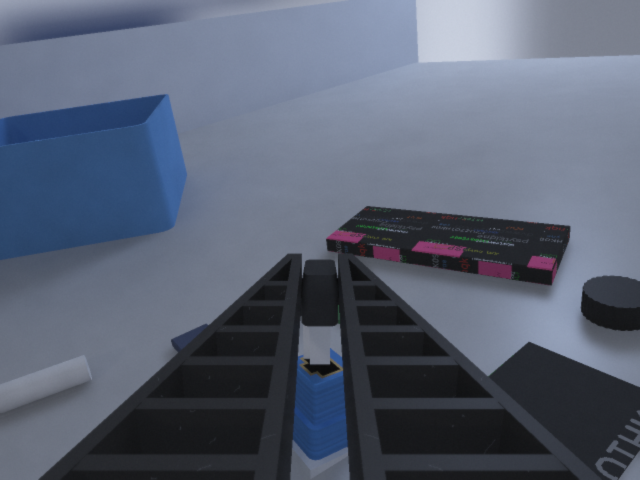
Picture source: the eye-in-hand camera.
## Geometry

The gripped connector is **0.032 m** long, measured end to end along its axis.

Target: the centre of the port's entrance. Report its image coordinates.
(321, 364)
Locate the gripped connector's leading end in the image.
(319, 355)
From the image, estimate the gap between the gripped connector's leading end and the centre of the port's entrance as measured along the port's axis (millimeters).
3 mm
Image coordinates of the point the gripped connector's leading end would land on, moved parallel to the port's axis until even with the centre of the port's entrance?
(320, 363)
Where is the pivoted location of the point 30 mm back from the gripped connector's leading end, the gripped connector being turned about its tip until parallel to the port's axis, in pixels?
(319, 273)
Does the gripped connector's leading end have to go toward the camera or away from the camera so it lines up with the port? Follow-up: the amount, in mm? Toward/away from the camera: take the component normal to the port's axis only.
toward, 1 mm
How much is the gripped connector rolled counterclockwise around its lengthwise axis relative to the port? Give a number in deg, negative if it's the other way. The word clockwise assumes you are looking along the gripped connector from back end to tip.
-33
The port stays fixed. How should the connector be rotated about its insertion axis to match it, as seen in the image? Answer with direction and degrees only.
counterclockwise 33 degrees
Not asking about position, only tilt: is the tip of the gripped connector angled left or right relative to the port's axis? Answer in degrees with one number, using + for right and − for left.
0
